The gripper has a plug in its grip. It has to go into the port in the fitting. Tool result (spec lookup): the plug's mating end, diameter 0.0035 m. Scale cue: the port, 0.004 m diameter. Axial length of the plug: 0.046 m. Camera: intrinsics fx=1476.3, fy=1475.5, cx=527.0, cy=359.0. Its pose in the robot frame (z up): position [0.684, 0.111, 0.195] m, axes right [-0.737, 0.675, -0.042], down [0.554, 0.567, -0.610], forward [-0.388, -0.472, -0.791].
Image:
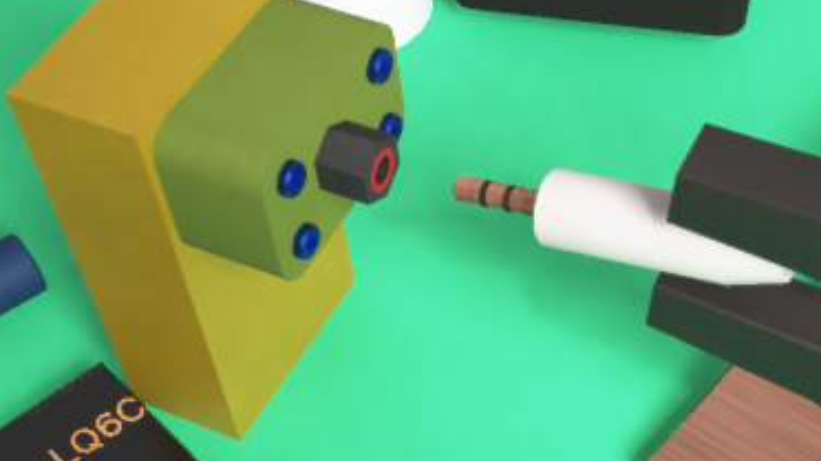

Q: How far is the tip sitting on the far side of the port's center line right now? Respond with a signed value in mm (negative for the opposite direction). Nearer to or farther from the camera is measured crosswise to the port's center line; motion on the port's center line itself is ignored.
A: -0.7
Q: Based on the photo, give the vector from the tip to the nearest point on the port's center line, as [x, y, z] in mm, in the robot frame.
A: [0.2, 0.1, -1.1]
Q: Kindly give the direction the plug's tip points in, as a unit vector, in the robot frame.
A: [0.35, -0.92, -0.17]
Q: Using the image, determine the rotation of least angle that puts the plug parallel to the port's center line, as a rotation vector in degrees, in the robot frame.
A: [-9, -4, 1]
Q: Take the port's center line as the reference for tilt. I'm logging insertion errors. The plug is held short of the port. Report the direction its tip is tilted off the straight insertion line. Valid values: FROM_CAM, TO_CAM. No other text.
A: FROM_CAM
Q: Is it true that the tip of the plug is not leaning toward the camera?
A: Yes
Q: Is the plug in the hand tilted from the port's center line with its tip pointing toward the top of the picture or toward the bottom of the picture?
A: Down
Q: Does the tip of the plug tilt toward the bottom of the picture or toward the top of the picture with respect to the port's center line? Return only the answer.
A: Down
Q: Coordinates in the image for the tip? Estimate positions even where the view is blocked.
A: x=457, y=188
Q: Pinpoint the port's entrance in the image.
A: x=382, y=170
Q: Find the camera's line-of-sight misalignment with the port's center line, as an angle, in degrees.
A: 65.3 degrees
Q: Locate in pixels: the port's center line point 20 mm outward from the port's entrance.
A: x=517, y=214
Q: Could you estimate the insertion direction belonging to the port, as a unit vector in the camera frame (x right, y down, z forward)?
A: [-0.90, -0.32, 0.29]
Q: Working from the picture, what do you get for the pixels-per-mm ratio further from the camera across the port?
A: 3.2
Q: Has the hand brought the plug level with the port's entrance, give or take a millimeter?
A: No
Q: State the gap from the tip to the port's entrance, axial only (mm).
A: 11.3 mm
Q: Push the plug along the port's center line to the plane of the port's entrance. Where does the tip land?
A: x=382, y=163
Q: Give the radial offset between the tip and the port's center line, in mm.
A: 1.1 mm
